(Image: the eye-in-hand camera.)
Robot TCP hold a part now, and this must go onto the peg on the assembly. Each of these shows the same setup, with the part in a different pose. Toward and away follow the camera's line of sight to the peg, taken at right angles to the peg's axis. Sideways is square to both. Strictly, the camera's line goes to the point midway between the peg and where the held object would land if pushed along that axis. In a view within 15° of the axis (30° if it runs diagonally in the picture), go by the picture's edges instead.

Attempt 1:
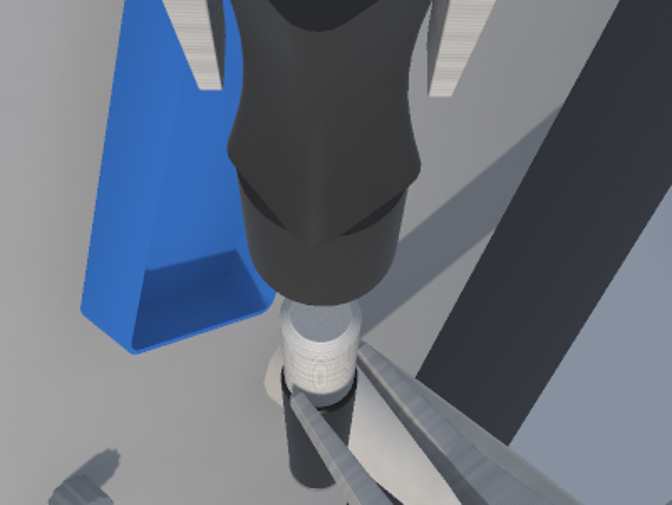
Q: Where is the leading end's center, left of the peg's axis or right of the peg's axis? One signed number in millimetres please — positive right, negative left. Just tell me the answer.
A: 0
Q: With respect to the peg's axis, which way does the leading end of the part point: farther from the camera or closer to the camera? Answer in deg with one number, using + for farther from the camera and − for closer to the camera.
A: 0
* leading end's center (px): (322, 236)
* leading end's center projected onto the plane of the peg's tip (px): (320, 312)

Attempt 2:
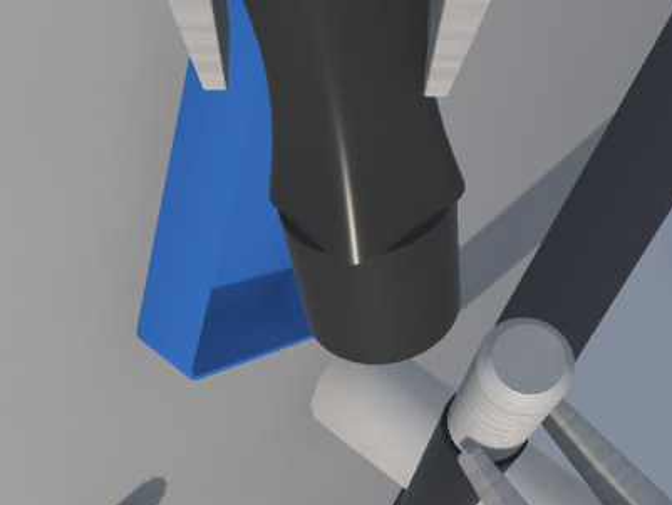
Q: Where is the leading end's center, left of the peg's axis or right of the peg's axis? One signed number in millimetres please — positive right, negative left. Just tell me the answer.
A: -24
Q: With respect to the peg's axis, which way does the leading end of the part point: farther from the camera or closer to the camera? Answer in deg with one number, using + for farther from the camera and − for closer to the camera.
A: -12
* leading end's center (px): (382, 303)
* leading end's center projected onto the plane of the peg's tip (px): (379, 320)

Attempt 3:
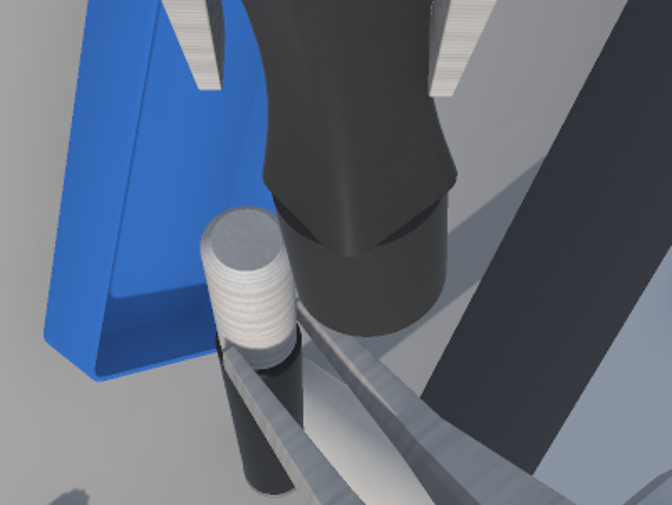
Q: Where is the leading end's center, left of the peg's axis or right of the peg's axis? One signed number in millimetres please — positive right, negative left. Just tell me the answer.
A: 19
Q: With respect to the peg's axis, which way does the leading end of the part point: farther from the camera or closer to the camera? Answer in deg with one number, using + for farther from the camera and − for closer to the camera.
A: -4
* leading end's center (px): (370, 271)
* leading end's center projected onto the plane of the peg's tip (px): (367, 297)

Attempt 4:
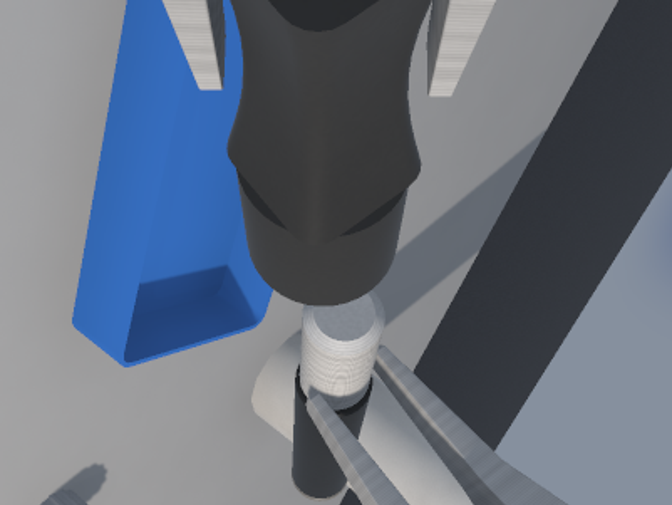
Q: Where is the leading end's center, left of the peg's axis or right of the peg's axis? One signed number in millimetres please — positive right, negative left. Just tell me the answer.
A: -5
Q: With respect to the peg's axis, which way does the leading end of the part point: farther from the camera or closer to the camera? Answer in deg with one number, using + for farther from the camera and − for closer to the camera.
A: 2
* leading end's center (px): (322, 236)
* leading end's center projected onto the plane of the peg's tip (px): (316, 313)

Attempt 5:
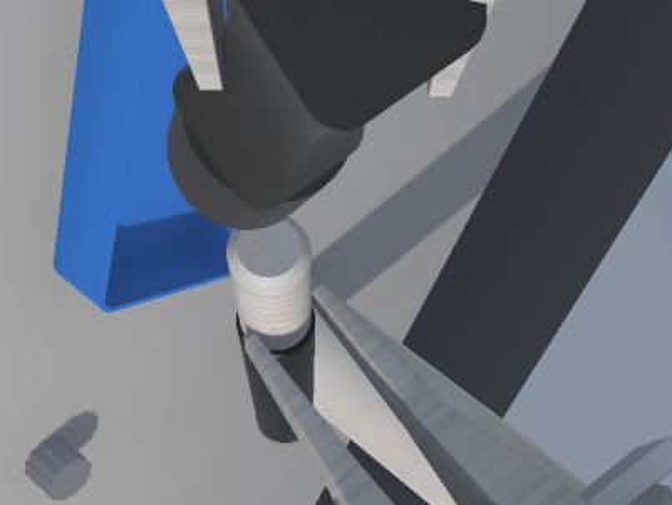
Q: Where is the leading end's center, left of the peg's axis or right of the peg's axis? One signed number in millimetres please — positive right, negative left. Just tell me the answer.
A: -2
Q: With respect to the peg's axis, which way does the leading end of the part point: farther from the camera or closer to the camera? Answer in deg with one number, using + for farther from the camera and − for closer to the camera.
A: 18
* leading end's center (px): (242, 152)
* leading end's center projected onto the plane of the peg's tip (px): (252, 228)
